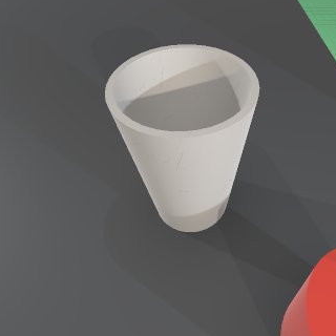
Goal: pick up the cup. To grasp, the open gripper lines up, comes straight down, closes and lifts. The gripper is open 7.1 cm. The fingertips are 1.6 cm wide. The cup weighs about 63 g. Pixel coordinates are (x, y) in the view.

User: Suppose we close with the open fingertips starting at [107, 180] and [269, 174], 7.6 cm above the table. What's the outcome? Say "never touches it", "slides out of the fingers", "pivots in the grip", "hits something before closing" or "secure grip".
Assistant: slides out of the fingers
